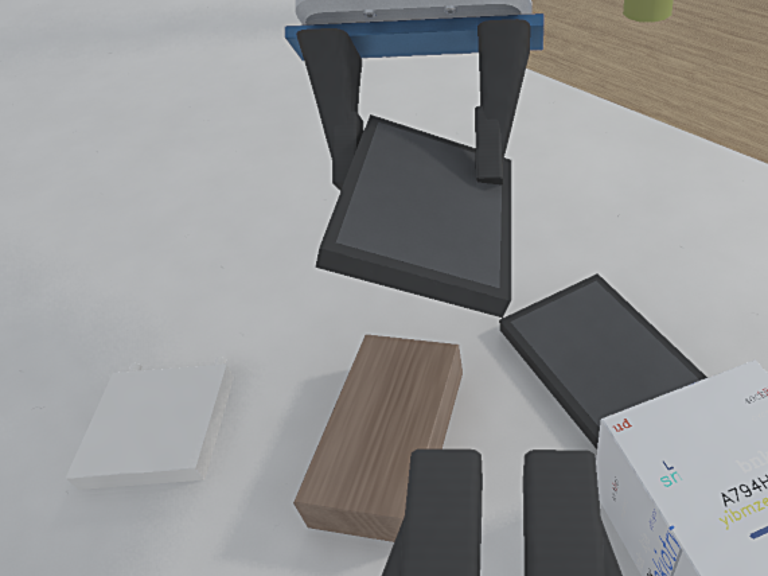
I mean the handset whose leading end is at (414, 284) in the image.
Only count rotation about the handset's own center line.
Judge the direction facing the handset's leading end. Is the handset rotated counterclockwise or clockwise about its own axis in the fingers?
clockwise
